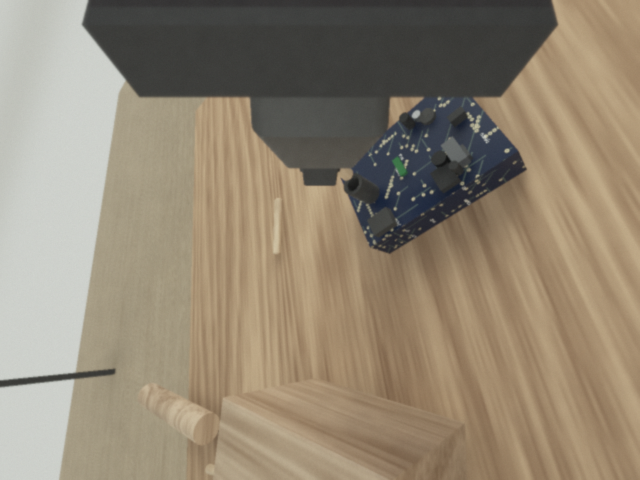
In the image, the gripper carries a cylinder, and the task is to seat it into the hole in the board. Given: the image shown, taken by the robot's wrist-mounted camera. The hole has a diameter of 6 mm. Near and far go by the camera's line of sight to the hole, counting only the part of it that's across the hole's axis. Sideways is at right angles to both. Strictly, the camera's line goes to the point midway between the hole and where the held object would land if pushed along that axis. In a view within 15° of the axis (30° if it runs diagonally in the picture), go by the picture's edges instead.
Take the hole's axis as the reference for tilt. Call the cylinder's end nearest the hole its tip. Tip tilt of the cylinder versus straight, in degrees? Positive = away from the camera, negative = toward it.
+11°
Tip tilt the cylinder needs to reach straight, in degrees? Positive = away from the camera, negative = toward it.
-11°
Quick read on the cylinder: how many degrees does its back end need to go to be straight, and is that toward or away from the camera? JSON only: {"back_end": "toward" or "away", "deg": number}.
{"back_end": "away", "deg": 11}
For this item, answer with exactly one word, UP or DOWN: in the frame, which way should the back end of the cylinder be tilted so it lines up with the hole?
DOWN
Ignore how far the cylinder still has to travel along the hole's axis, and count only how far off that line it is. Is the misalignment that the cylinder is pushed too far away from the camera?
Yes
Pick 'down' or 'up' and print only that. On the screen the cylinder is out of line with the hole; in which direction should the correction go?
down
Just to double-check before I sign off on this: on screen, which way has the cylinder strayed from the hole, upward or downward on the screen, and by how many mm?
Upward, 2.2 mm
